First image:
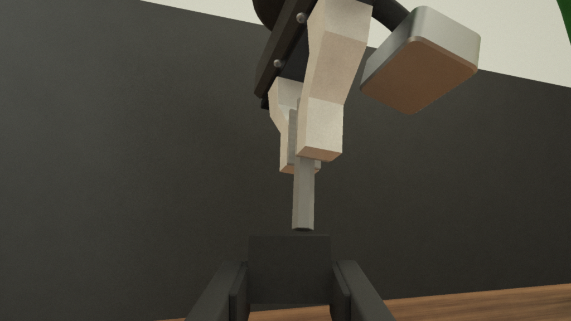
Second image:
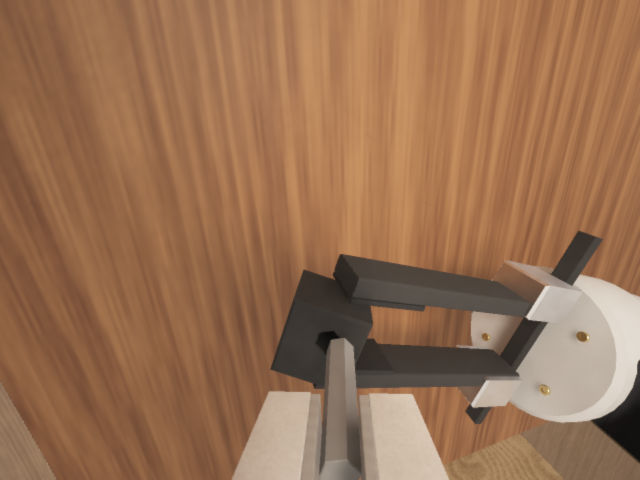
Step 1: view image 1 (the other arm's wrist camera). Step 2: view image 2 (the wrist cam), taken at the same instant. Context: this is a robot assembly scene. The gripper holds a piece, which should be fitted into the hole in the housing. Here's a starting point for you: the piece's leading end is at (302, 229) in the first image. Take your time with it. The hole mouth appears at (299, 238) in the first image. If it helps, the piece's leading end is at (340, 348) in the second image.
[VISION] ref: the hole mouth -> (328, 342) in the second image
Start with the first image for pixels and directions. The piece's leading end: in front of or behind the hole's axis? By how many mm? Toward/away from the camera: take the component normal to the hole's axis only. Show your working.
The first image: leading end at (302, 229), hole at (299, 238)
The second image: leading end at (340, 348), hole at (328, 342)
Let g be the gap along the axis, d the offset away from the first image's camera, and s the offset to the right in the first image
s ≈ 1.5 mm
In the first image it looks 3.5 mm out along the axis: 0.99 g - 0.17 d = 3.5
In the second image it looks 3.9 mm across the axis (right is positive): -0.96 d + 0.27 s = 3.9
Solving: g = 2.9 mm, d = -3.6 mm
Final answer: in front, 3.6 mm
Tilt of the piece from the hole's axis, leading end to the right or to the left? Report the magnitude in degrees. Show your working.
Leading end at (302, 229)
20 mm back along its center line: (304, 182)
If it were straight, that would be at (301, 182)
The difference has a component of 2.3 px to the right
At about 2.39 px/mm, that's 2.3 / 2.39 = 1.0 mm
Its tail end leans asin(1.0 / 20) = 3° that way, so its leading end points to the left
Final answer: left, 3°
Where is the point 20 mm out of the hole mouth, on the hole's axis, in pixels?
(298, 191)
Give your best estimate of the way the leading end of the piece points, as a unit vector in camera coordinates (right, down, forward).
[-0.05, 0.92, -0.38]
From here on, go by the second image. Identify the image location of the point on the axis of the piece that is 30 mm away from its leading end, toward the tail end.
(340, 432)
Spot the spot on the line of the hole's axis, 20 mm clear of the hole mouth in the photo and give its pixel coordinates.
(324, 390)
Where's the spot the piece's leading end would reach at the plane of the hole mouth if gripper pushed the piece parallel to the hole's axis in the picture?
(340, 342)
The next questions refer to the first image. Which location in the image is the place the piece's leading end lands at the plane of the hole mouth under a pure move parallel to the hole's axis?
(302, 237)
